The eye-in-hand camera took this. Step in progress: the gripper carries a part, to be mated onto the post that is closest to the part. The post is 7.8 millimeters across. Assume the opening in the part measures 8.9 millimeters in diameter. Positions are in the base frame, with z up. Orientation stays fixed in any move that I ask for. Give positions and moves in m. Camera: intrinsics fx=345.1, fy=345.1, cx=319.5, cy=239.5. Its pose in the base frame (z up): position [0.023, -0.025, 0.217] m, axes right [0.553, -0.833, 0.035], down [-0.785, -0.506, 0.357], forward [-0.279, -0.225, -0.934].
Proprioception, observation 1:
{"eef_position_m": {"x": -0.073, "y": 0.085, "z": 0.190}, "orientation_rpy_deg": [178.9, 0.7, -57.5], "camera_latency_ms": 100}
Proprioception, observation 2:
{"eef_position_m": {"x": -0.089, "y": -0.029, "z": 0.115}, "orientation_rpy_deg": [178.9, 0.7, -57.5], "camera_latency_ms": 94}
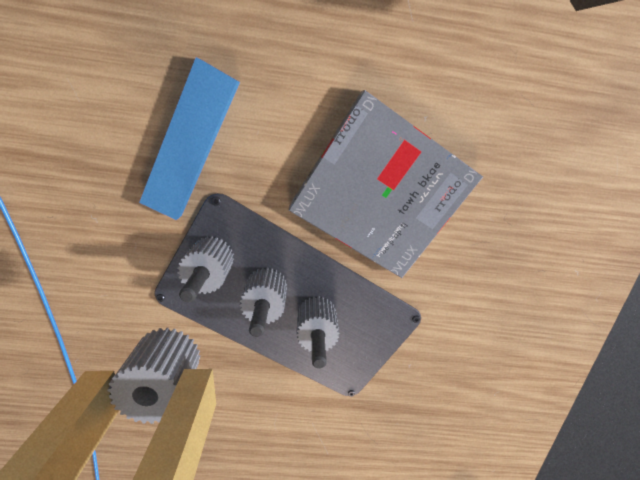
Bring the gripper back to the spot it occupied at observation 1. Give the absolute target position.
{"x": -0.073, "y": 0.085, "z": 0.190}

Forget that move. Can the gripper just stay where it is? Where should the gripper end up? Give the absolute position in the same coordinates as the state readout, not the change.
{"x": -0.089, "y": -0.029, "z": 0.115}

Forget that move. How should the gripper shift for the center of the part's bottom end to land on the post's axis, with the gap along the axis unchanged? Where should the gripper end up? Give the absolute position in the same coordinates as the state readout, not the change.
{"x": -0.079, "y": -0.023, "z": 0.115}
